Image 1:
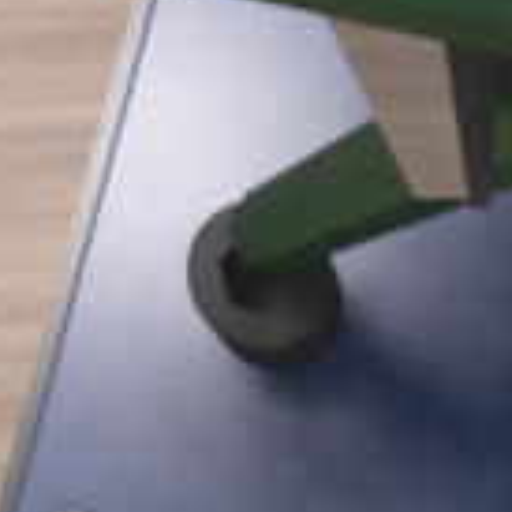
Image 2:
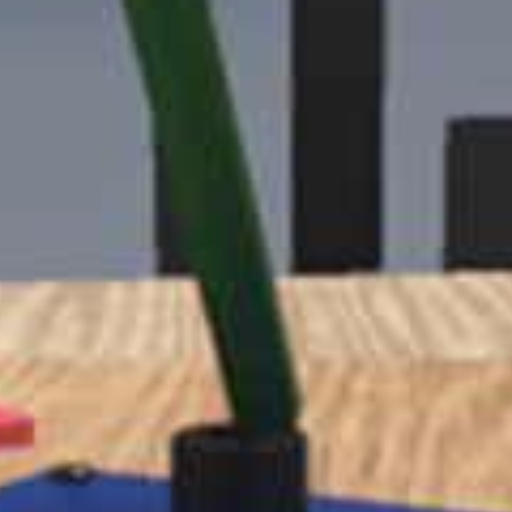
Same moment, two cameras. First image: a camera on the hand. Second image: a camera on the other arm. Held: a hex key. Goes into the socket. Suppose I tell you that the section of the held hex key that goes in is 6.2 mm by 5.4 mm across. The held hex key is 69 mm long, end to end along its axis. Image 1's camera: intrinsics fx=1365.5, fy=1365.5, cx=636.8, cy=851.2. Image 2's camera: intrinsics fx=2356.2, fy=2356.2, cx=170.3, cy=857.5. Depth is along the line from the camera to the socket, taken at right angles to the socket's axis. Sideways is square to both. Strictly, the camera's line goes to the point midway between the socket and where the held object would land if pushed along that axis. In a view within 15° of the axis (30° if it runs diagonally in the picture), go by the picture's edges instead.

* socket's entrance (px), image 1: (260, 274)
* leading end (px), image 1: (264, 234)
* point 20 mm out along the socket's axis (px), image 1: (210, 190)
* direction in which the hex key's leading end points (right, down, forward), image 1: [-0.50, -0.25, 0.83]
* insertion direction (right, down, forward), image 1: [-0.11, -0.14, 0.98]
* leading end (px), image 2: (269, 420)
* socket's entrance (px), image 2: (238, 433)
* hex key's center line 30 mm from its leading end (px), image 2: (186, 83)
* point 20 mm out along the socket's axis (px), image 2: (236, 183)
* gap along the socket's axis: 1.2 mm
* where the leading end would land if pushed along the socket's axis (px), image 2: (269, 435)
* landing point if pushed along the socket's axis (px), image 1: (266, 238)

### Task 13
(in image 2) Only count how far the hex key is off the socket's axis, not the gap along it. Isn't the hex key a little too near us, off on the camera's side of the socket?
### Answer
Yes

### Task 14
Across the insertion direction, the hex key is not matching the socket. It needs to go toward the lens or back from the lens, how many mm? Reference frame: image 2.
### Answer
Back from the lens, 1.1 mm.

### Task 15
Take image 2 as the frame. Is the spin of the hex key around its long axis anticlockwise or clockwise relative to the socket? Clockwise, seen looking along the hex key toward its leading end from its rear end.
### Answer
anticlockwise

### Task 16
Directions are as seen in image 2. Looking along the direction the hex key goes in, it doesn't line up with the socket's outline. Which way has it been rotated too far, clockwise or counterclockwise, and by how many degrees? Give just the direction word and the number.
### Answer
counterclockwise 18

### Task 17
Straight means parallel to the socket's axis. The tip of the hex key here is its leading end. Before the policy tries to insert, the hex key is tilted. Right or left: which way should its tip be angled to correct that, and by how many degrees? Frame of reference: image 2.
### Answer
Left, 12 degrees

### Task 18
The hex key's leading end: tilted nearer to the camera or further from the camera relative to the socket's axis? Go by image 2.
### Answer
further
